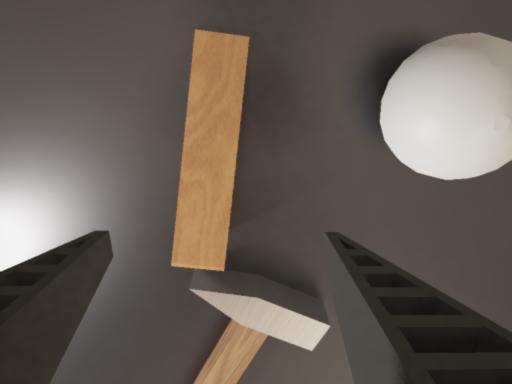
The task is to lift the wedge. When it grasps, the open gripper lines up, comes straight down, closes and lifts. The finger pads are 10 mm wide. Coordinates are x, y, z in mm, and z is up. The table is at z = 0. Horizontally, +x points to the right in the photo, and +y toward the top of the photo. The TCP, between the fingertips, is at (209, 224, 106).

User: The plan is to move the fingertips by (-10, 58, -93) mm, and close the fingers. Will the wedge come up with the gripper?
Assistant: No

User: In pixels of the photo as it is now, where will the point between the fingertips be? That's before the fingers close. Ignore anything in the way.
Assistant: (208, 51)
